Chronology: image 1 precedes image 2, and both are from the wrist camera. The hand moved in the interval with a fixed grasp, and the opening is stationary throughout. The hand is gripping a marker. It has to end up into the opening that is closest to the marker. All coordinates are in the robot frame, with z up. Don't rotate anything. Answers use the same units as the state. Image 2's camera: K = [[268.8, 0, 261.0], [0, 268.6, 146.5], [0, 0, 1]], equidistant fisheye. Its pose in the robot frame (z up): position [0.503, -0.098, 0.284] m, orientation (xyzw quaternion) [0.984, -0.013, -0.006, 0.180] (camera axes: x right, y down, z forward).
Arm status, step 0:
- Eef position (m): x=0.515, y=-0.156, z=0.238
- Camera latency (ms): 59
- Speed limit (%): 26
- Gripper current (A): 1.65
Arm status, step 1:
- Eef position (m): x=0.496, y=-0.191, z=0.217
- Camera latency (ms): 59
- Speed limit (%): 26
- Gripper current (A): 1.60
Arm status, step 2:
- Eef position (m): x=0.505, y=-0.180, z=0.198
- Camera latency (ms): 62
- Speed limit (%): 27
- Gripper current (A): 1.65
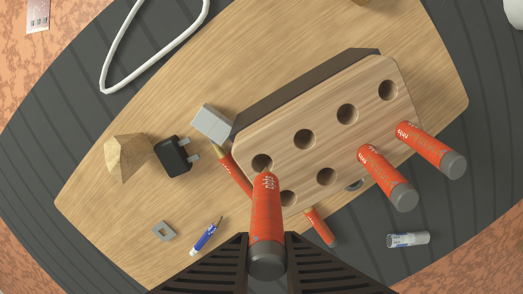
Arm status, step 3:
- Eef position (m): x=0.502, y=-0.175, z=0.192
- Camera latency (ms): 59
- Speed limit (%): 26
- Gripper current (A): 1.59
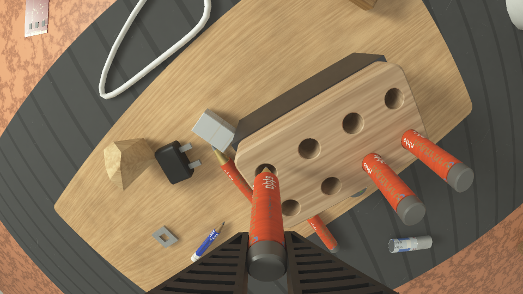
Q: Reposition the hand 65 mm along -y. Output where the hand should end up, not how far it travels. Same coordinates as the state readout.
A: x=0.502, y=-0.240, z=0.192
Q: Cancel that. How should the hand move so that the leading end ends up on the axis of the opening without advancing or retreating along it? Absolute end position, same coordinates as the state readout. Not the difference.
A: x=0.502, y=-0.183, z=0.192
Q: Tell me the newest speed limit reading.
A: 26%
